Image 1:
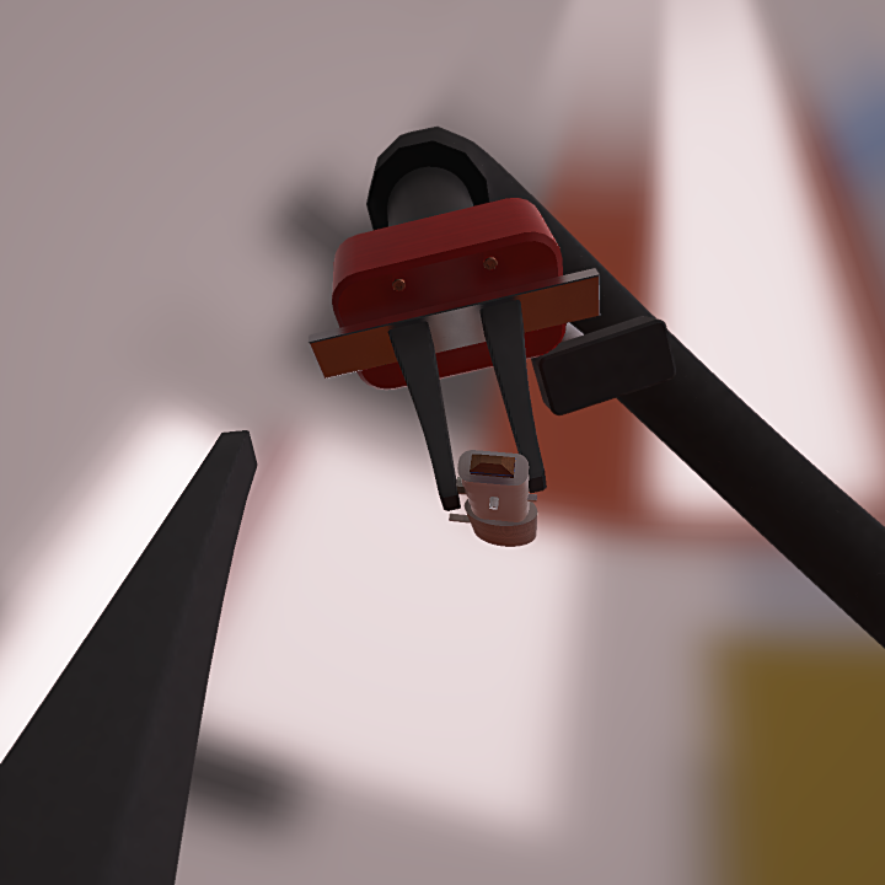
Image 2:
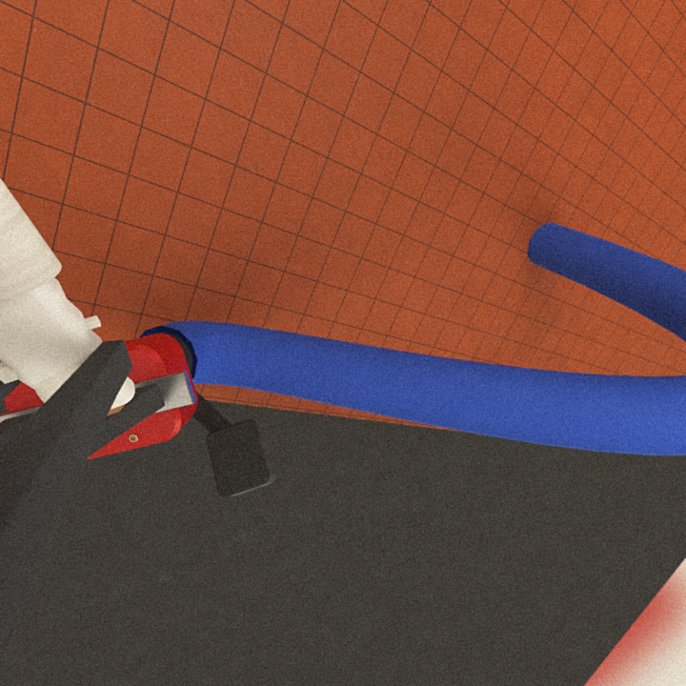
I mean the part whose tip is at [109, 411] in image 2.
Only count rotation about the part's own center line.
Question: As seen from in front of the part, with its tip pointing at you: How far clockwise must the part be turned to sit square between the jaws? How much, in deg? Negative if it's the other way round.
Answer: -18
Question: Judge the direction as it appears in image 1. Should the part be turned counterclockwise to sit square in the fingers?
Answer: Yes
